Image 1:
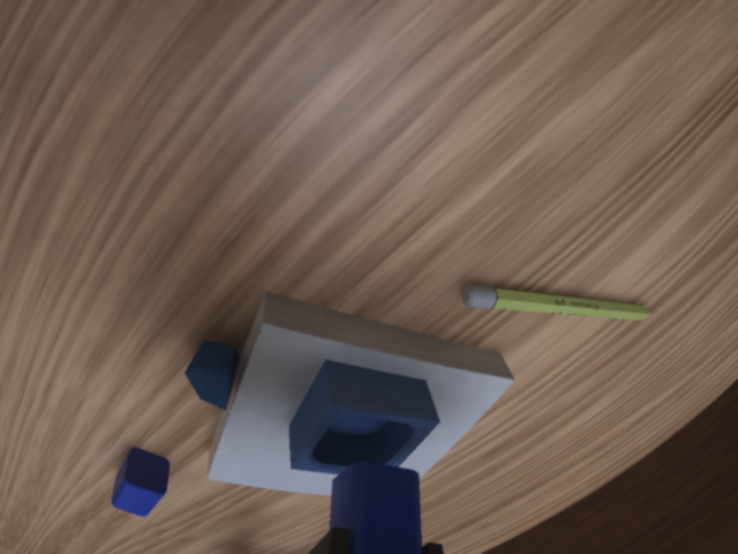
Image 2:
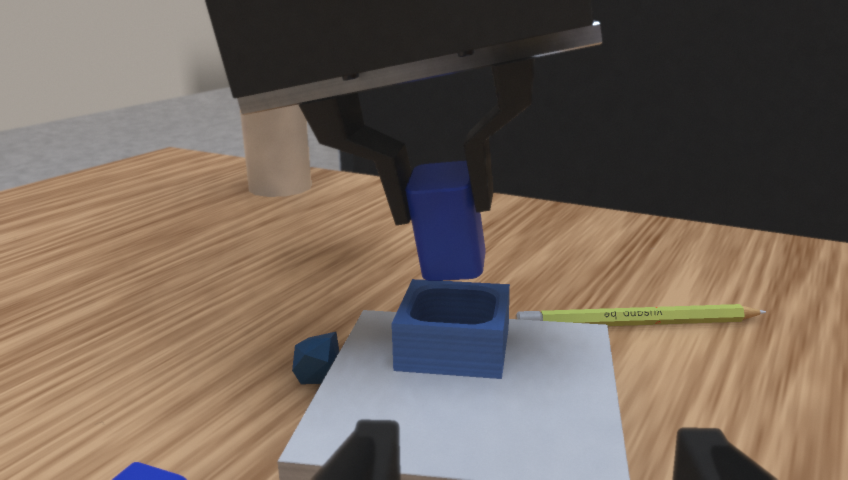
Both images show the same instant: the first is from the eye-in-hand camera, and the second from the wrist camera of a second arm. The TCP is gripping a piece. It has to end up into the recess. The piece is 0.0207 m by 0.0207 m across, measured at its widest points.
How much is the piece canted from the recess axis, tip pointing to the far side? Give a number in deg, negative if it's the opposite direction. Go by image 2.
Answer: 10
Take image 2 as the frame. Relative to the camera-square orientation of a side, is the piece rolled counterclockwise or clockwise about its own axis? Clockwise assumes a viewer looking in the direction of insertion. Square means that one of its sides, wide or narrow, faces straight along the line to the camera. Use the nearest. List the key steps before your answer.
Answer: Across its tip, its midline runs from [426, 265] to [482, 262]
Square to the camera, that would run from [426, 268] to [482, 259]
So it's rolled about 11° clockwise
Answer: Clockwise
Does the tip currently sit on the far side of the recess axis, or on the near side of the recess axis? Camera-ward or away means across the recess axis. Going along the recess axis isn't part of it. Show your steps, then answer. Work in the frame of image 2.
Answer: Image 2: tip at [454, 264], recess at [453, 302]
Image 1: tip at [374, 476], recess at [363, 448]
Let g be the gap along the axis, d the offset away from image 2's camera, and s the offset to the right in image 2
s ≈ 0.2 mm
In image 2 it looks 13.1 mm out along the axis: 0.9 g + 0.43 d = 13.1
In image 1 it looks 8.9 mm out along the axis: 0.85 g - 0.48 d + 0.2 s = 8.9
Solving: g = 12.7 mm, d = 4.0 mm
Answer: Far side
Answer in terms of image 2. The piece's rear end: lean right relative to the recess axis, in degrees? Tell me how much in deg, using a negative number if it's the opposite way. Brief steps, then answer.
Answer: Tip at [454, 264]
30 mm back along its center line: [441, 185]
If it were straight, that would be at [454, 179]
The difference has a component of 12.3 px left
At about 3.09 px/mm, that's 12.3 / 3.09 = 4.0 mm
Its rear end leans asin(4.0 / 30) = 8° that way, so its tip points right
Answer: -8
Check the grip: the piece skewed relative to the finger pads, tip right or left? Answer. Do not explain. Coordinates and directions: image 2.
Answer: Left
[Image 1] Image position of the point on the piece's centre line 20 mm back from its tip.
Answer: [373, 542]
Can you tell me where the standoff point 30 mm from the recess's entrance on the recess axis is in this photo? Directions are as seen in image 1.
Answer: [380, 535]
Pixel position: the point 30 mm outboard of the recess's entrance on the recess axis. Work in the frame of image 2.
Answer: [453, 219]
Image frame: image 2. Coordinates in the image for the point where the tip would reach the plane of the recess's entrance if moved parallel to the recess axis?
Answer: [454, 297]
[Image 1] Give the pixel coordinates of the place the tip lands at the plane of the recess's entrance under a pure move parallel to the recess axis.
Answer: [367, 441]
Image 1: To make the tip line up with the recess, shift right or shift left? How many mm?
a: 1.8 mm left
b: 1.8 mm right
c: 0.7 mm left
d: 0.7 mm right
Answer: a
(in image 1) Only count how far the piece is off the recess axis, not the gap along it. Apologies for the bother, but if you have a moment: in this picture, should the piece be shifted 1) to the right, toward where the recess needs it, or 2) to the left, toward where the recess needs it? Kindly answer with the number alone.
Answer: 2
